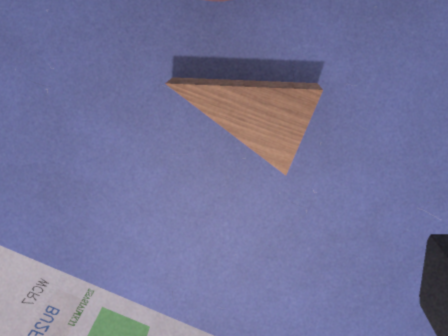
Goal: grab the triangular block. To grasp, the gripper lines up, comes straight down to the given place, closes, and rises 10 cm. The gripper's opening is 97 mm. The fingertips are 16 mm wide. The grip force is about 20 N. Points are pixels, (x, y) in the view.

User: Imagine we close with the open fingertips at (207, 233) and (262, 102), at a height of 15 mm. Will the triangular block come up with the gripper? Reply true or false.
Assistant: false
